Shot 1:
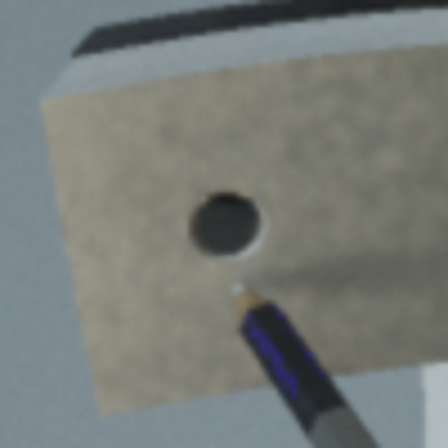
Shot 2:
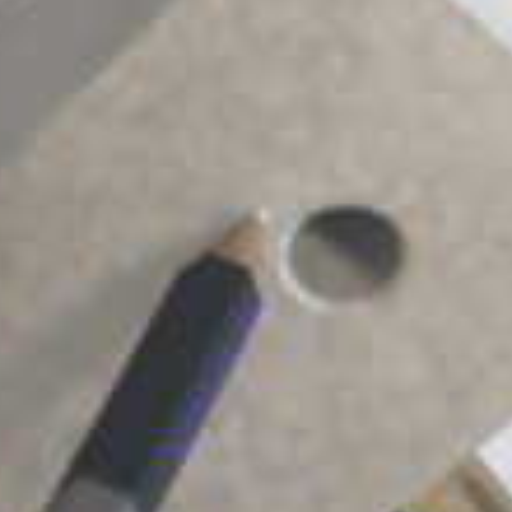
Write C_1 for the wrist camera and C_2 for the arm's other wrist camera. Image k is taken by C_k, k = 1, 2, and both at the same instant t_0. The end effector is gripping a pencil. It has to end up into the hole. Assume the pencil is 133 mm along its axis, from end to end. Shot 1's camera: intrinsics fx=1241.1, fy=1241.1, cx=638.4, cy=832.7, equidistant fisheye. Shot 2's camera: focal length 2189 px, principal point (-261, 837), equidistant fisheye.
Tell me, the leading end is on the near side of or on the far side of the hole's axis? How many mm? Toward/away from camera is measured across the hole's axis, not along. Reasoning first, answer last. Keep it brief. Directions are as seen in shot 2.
Shot 2: leading end at (264, 207), hole at (344, 259)
Shot 1: leading end at (237, 285), hole at (227, 226)
Let g be the gap along the axis, d the offset away from shot 2's camera, and s the offset to the right in shot 2
s ≈ -7.1 mm
In shot 2 it looks -6.1 mm out along the axis: 0.57 g + 0.82 d + 0.02 s = -6.1
In shot 1 it looks 10.3 mm out along the axis: 0.3 g - 0.85 d - 0.44 s = 10.3
Solving: g = 1.1 mm, d = -8.0 mm
Answer: Near side, 8.0 mm
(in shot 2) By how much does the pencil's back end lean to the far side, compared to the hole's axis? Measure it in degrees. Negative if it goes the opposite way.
1
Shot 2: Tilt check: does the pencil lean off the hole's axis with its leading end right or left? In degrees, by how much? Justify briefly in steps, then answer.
Leading end at (264, 207)
30 mm back along its center line: (160, 401)
If it were straight, that would be at (285, 395)
The difference has a component of 126.5 px left
At about 11.5 px/mm, that's 126.5 / 11.5 = 11.0 mm
Its back end leans asin(11.0 / 30) = 22° that way, so its leading end points right
Answer: Right, 22°
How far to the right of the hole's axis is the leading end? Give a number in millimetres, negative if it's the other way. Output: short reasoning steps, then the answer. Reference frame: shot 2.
Leading end at (264, 207), hole at (344, 259)
Gap along the axis ≈ 1.2 mm
Pushed straight in, it lands at (263, 200)
Its miss has a component of 72.0 px left
Scale that way ≈ 10.16 px/mm
Offset = 72.0 / 10.16 = 7.1 mm
Answer: -7.1
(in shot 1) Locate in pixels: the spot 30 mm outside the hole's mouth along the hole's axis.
(222, 285)
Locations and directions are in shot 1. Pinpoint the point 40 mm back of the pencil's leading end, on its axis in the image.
(321, 410)
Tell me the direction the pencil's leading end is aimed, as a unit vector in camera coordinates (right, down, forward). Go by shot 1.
[-0.52, -0.75, 0.40]
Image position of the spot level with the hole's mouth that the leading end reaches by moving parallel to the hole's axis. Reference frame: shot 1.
(237, 283)
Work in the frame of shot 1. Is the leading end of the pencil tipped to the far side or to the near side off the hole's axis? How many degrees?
Near side, 10°
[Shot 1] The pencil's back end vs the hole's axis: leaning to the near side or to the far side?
Far side
